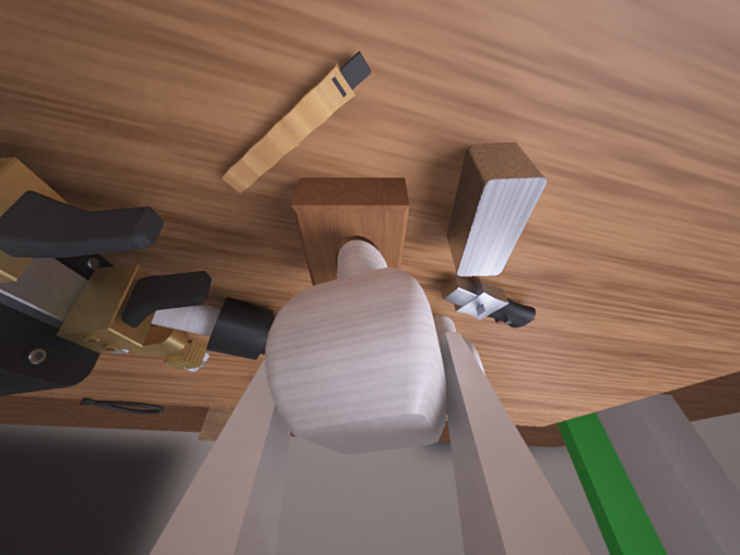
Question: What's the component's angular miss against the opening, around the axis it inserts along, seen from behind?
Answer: 17 degrees counterclockwise

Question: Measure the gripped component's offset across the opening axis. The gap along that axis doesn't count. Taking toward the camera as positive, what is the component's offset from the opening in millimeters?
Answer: 8 mm

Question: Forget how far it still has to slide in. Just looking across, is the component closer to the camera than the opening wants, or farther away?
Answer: closer

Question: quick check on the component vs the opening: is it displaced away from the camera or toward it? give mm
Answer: toward the camera, 8 mm

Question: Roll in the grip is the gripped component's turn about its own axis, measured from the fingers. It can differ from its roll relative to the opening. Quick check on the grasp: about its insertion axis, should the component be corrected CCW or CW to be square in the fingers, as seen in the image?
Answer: CW

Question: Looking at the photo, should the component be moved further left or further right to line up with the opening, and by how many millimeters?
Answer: Further left, 2 mm

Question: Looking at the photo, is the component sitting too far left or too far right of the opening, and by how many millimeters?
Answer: Too far right, 2 mm

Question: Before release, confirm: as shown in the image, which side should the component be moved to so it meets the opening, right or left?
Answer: Left

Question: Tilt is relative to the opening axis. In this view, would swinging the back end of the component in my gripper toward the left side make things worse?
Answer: No

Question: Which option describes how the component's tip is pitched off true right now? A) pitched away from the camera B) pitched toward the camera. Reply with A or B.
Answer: A

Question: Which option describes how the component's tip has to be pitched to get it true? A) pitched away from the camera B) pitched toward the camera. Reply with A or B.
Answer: B
